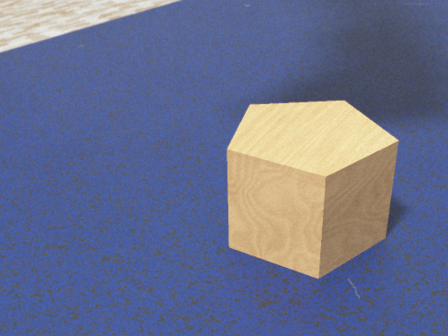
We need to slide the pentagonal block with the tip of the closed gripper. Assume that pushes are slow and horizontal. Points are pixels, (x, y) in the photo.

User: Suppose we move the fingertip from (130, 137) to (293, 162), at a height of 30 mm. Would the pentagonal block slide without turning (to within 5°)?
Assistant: Yes.

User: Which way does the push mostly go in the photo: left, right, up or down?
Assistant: right
